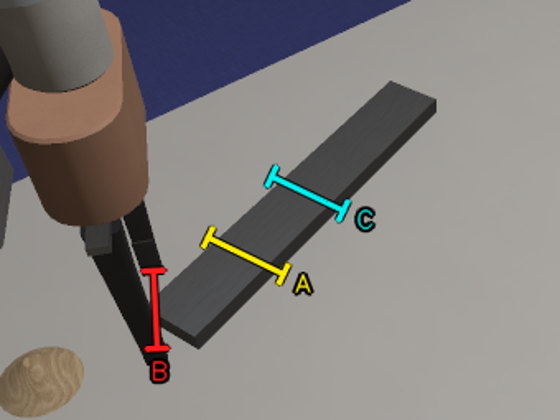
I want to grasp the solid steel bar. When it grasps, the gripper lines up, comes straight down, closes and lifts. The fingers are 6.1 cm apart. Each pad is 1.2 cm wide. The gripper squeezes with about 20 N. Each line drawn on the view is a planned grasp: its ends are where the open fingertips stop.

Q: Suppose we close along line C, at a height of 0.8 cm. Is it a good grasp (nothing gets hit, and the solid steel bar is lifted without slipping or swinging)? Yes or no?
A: Yes
